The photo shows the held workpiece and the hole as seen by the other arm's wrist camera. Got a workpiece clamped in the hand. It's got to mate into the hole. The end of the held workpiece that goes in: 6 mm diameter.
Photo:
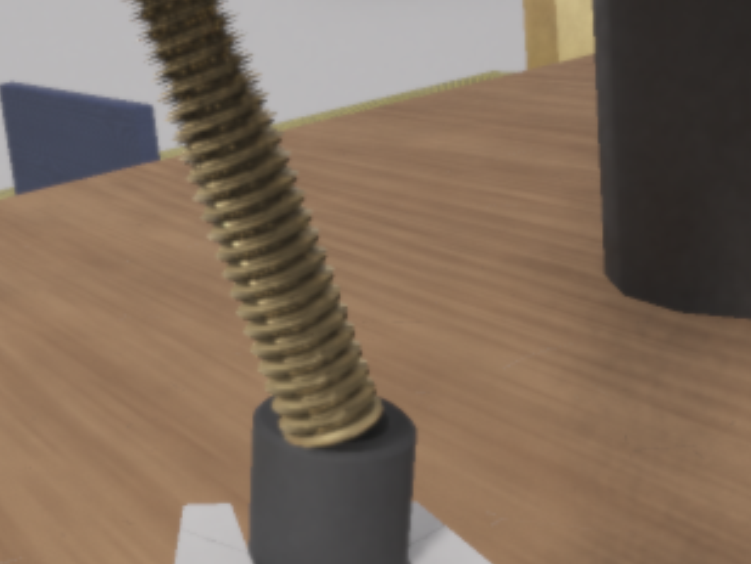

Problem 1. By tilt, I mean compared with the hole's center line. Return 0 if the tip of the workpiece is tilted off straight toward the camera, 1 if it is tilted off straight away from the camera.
0

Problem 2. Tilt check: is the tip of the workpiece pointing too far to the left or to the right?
right

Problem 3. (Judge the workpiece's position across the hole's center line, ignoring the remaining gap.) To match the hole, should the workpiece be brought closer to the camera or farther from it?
Farther

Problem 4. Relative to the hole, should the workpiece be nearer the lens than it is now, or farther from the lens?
Farther
